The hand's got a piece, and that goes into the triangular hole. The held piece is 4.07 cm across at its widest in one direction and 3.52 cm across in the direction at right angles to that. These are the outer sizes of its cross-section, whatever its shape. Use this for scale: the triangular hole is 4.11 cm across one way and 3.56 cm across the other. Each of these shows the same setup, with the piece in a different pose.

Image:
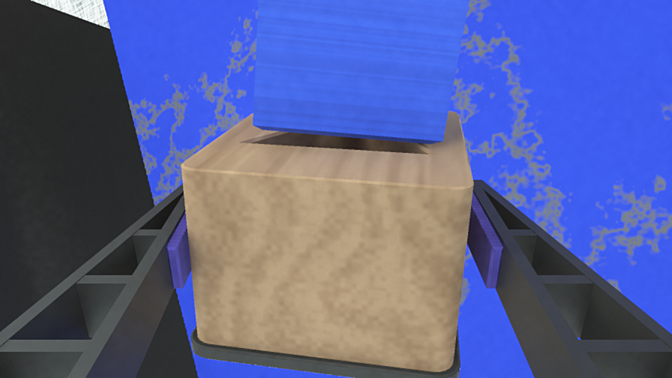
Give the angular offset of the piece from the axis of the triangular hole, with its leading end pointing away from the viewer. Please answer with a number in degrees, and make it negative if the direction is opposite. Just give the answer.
1
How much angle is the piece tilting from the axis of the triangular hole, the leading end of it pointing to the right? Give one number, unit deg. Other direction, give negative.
-5
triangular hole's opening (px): (344, 133)
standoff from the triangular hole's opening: 2.3 mm

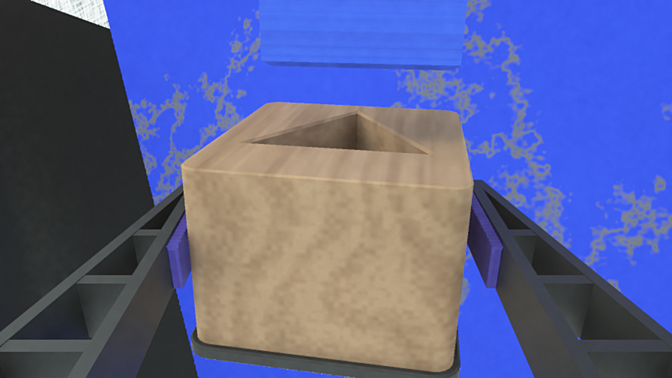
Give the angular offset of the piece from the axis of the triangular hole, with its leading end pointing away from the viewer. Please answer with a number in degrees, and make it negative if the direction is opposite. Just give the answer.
0
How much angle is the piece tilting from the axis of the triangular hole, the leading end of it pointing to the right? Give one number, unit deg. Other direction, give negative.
0
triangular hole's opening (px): (344, 133)
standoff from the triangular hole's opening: 16.5 mm

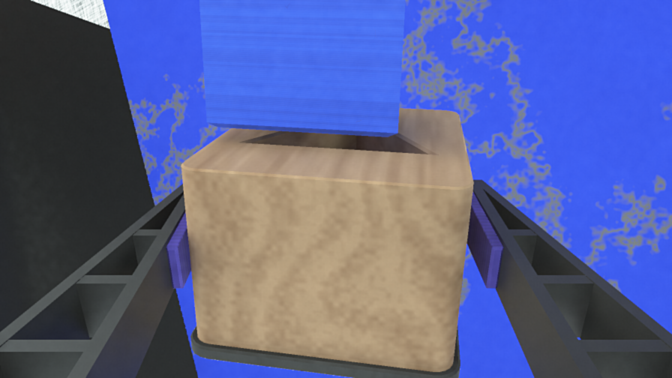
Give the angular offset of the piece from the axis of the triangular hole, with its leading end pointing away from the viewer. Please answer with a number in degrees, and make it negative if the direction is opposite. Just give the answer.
-2
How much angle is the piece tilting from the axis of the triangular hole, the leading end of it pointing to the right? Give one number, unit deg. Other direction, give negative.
0
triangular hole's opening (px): (344, 133)
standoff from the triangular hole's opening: 3.0 mm

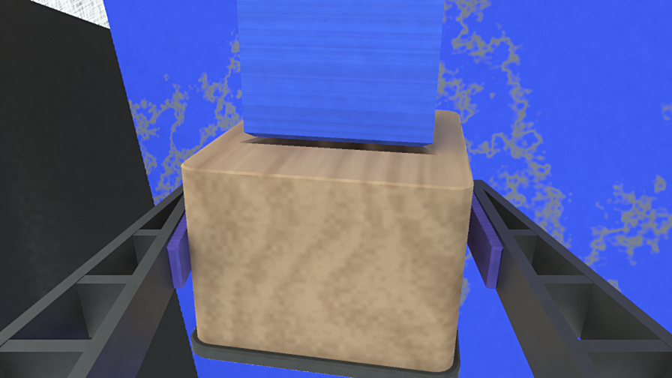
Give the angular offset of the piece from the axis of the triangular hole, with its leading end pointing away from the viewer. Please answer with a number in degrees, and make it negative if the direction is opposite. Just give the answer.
0
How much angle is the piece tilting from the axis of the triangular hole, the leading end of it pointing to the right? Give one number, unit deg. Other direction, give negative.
0
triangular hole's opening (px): (344, 133)
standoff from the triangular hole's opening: 1.1 mm
